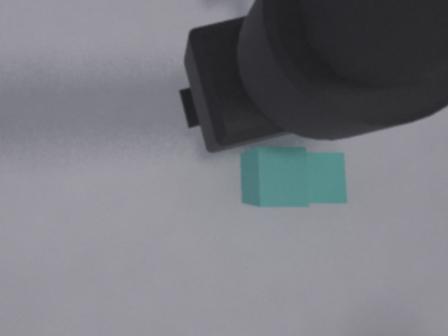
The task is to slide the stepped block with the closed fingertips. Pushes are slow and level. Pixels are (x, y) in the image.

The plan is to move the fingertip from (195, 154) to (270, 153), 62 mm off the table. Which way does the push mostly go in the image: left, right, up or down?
right

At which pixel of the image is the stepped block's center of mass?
(280, 177)

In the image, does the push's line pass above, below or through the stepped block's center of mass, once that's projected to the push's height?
Above it

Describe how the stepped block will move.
It slides, and turns clockwise by about 15° (seen from above).
